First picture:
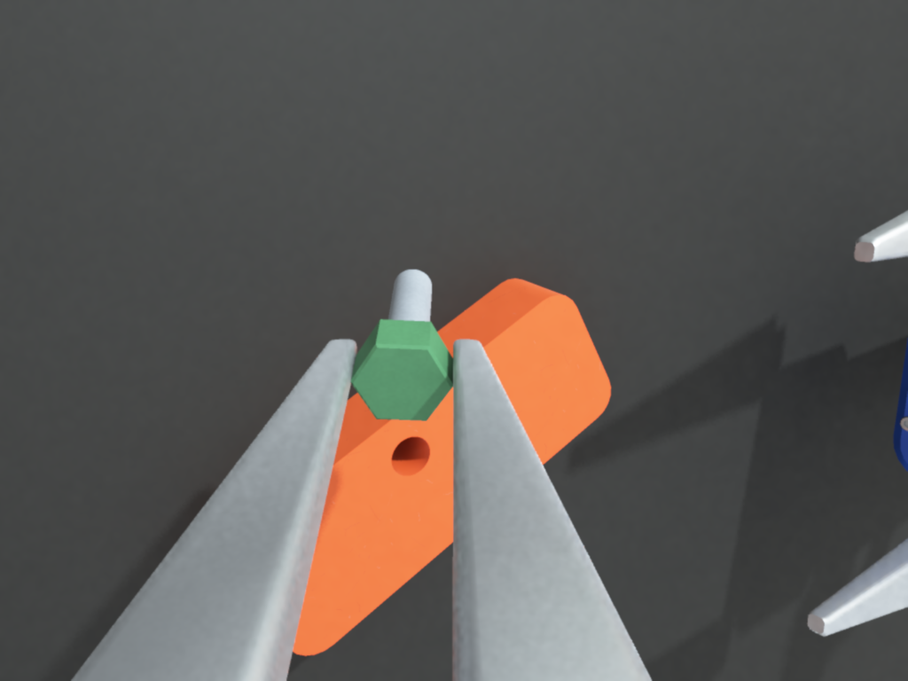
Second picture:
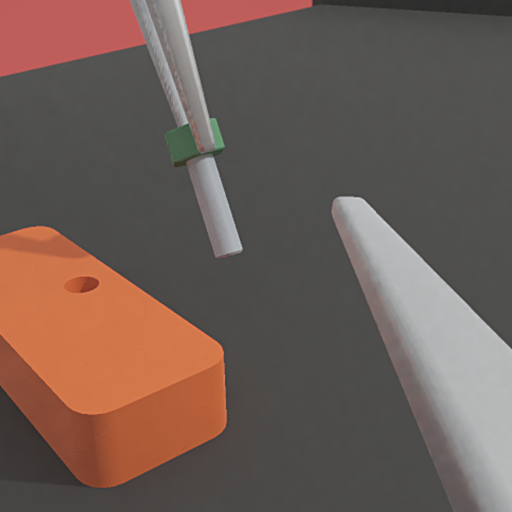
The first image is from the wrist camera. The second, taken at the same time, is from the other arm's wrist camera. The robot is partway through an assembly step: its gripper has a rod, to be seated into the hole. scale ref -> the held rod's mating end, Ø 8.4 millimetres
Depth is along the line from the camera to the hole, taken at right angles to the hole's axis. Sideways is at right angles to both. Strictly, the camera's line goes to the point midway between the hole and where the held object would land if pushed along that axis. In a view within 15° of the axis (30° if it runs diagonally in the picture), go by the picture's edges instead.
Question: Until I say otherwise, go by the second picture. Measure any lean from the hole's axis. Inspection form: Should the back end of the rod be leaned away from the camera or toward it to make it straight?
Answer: The back end should be leaned 28° toward the camera.
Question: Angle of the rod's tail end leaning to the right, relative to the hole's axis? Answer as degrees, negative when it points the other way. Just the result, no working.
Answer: -12
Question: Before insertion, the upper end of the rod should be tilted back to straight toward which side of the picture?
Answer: Right
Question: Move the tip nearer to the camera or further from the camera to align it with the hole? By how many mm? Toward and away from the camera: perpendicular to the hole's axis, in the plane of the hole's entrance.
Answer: 2.3 mm nearer
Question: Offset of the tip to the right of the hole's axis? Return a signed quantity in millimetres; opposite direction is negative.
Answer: 44.8
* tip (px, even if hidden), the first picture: (413, 285)
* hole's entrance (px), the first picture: (411, 456)
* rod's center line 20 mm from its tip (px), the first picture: (408, 328)
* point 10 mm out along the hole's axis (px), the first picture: (428, 473)
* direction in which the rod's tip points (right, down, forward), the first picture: [0.00, -0.50, 0.87]
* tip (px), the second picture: (229, 255)
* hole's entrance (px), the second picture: (81, 284)
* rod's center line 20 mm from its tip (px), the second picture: (209, 192)
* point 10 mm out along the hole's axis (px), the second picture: (78, 254)
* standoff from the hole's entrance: 4.7 mm
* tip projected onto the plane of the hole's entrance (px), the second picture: (230, 269)
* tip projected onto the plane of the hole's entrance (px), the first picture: (404, 280)
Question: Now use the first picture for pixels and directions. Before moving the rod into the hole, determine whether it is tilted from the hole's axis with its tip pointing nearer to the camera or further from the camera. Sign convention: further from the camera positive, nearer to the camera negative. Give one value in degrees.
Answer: 14
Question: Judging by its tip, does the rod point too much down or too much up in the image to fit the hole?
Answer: up
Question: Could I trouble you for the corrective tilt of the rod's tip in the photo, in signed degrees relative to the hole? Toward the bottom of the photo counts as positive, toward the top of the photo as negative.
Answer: +27°
